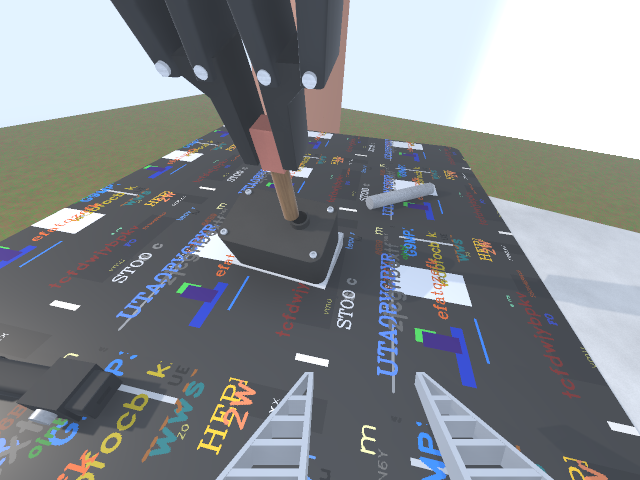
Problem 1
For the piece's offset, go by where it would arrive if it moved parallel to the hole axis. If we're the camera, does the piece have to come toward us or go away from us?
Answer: toward us

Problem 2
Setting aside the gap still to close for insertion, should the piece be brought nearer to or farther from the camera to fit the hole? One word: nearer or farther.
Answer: nearer

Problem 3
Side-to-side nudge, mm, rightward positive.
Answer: 4 mm

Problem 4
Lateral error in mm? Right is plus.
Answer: -4 mm

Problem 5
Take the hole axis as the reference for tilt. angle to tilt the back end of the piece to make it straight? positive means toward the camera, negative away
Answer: +2°

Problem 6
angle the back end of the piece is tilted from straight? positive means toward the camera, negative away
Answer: -2°
